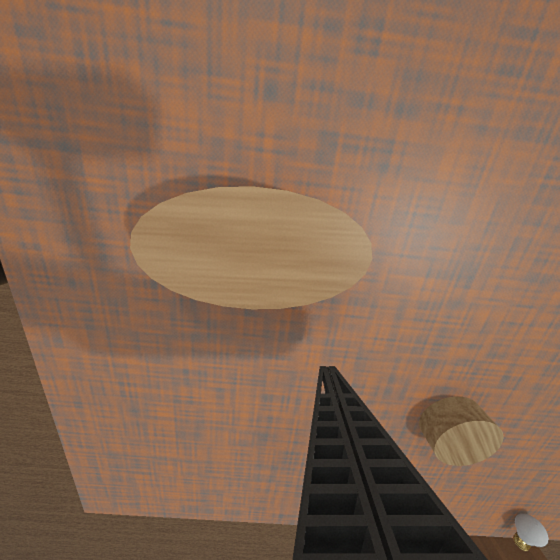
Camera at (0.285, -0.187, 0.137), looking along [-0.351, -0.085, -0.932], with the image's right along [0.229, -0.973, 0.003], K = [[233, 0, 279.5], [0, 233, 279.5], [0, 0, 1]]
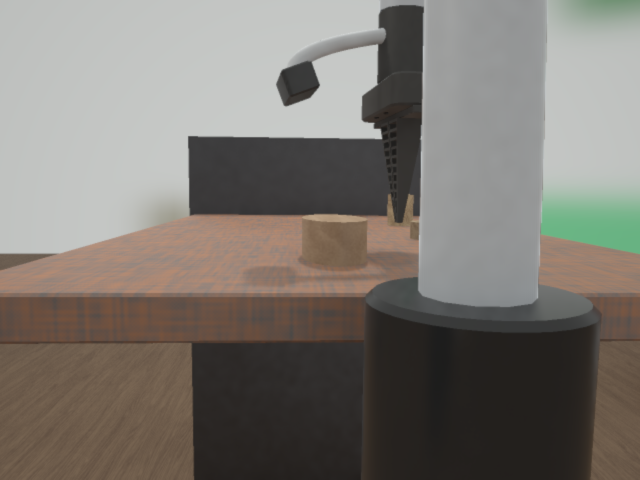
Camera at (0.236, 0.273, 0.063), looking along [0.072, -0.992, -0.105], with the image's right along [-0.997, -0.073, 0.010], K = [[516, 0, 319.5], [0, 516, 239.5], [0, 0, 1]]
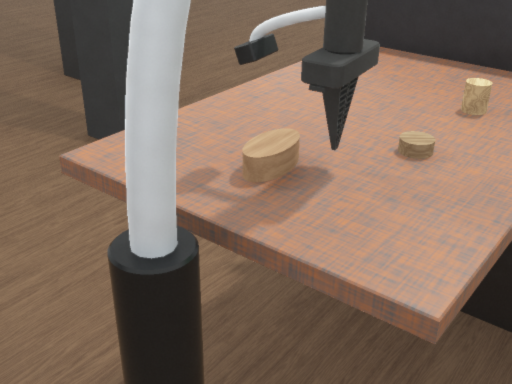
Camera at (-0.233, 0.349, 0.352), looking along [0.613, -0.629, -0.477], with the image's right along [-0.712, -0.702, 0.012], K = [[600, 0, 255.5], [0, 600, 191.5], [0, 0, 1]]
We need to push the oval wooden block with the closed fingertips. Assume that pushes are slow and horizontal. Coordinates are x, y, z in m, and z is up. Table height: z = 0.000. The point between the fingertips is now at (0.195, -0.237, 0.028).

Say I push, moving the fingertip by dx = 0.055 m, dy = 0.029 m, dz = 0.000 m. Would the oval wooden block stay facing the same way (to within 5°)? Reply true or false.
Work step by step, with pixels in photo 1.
The push goes from (327, 369) to (304, 272).
In photo 1, it goes mostly up.
The center of mass is at (256, 245). Projected to the push's height, it's at (254, 249).
The push's line passes right of the center of mass.
Pushing up, right of the center of mass, turns it counterclockwise.
Answer: false
